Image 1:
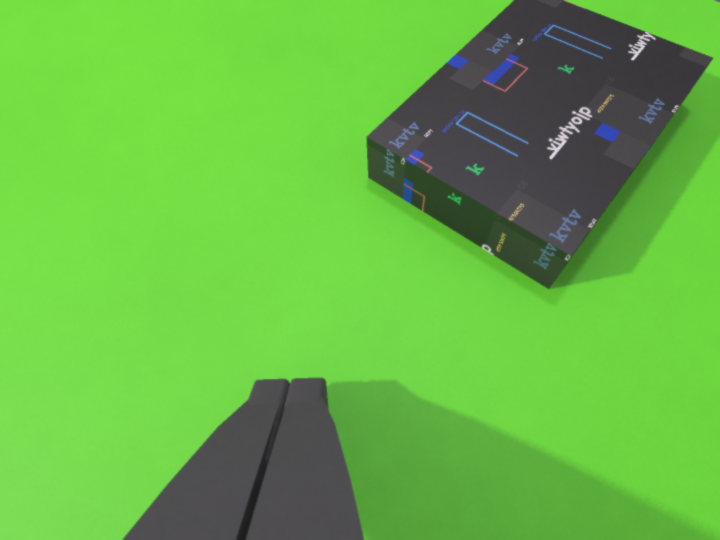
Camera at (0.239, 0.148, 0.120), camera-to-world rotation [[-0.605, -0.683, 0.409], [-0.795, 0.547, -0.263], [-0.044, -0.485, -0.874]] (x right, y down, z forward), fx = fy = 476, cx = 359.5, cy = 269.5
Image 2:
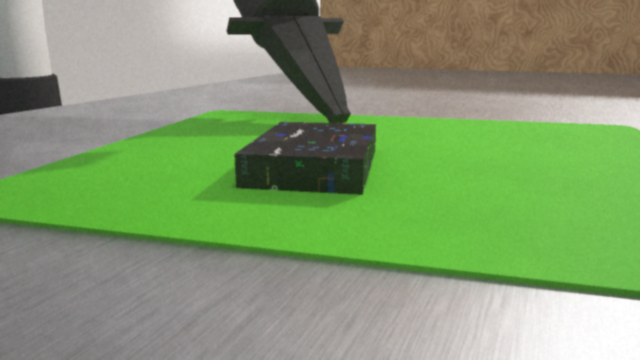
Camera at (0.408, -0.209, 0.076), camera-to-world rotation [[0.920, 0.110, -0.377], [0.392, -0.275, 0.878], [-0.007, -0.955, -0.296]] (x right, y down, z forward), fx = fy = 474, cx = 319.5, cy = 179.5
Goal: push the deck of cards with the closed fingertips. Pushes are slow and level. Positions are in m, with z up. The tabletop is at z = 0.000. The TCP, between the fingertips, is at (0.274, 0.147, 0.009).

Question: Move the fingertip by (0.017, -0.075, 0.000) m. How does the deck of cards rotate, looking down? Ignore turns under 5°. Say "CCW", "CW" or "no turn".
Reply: no turn

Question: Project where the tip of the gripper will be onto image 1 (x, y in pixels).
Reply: (475, 191)
